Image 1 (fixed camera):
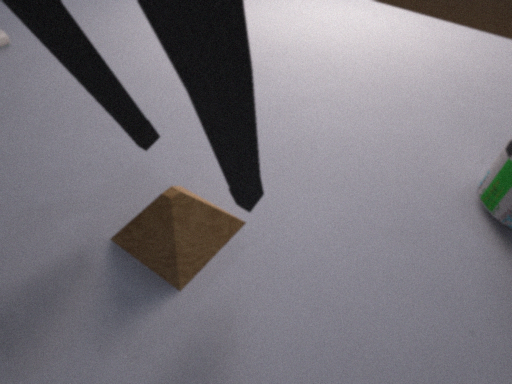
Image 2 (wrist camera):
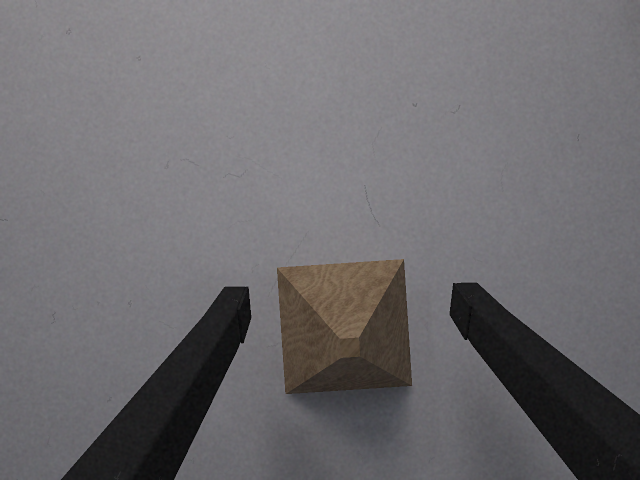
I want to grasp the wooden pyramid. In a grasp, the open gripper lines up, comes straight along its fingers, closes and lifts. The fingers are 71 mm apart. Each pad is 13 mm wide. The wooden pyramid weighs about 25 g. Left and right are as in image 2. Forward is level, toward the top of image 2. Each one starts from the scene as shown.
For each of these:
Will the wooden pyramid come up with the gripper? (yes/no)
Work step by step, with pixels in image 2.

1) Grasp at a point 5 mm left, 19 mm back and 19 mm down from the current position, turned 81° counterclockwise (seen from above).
Open fingertips: [322, 426] and [347, 253]
Their height above the table: 19 mm
Way in: clear.
The fingers overlap it by 16 mm from their tips.
They meet a corner or a slope.
That's too steep for friction to hold.
Answer: no

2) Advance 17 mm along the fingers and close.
Open fingertips: [257, 280] and [436, 277]
Their height above the table: 22 mm
Way in: clear.
Between the pads: nothing. They close 4 mm to the side of it.
Answer: no
